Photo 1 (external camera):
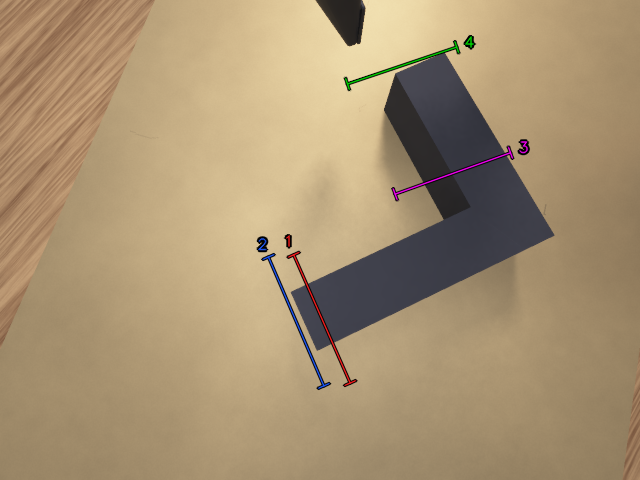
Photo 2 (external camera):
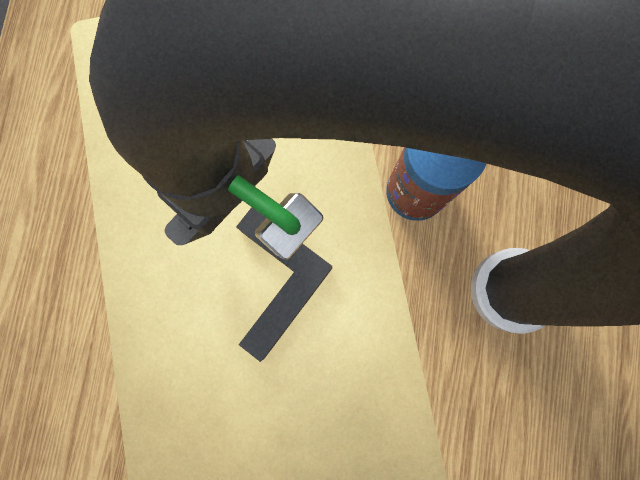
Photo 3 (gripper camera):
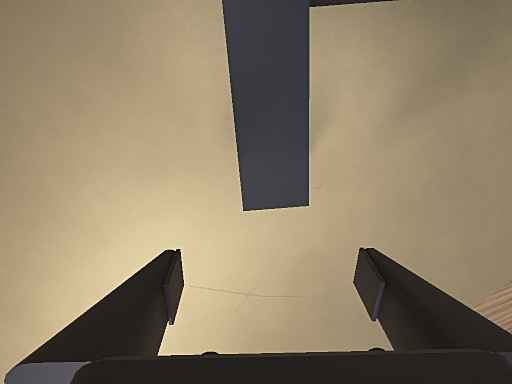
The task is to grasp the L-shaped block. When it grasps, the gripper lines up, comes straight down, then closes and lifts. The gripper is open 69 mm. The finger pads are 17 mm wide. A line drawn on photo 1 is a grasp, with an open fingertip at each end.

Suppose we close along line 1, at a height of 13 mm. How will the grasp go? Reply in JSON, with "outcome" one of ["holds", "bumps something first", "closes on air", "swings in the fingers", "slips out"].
{"outcome": "holds"}
